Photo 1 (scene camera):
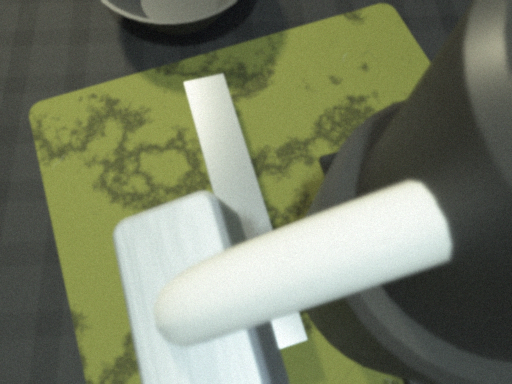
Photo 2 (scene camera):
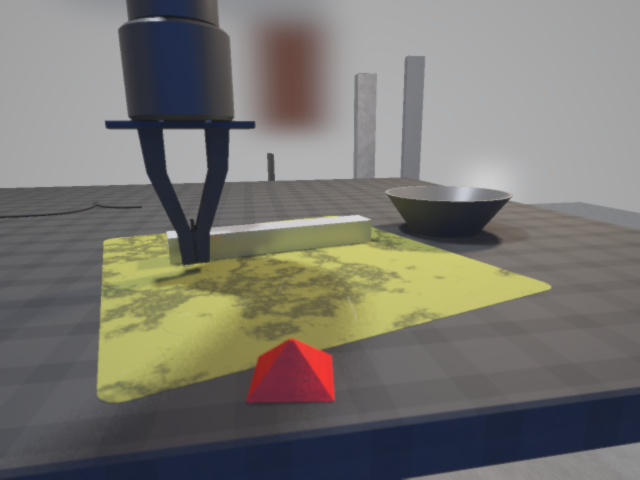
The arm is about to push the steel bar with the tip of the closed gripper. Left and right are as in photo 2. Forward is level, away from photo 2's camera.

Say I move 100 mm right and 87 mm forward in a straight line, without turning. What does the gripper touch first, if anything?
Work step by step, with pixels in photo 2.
Path of the gripper's tip: (195, 261) to (315, 236)
Height above the table: 7 mm to 7 mm
After 61 mm, a finger hits the steel bar at (252, 230).
Answer: The steel bar
